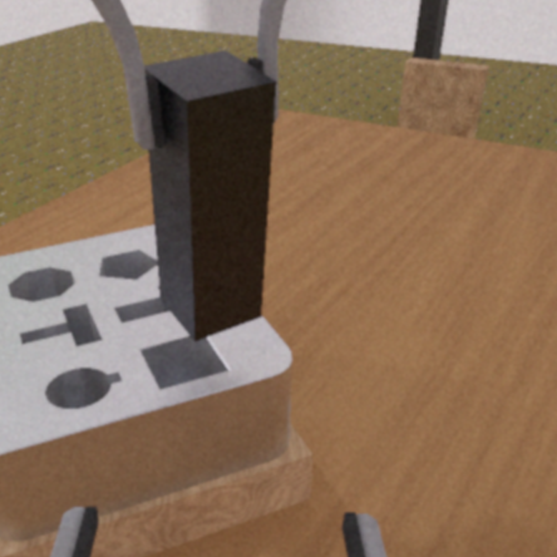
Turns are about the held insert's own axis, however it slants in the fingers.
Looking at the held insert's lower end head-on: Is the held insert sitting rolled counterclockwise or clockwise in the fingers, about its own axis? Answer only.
Clockwise
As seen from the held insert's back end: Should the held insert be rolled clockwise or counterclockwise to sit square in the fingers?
Clockwise
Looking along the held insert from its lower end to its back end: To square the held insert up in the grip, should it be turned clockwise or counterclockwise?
Counterclockwise
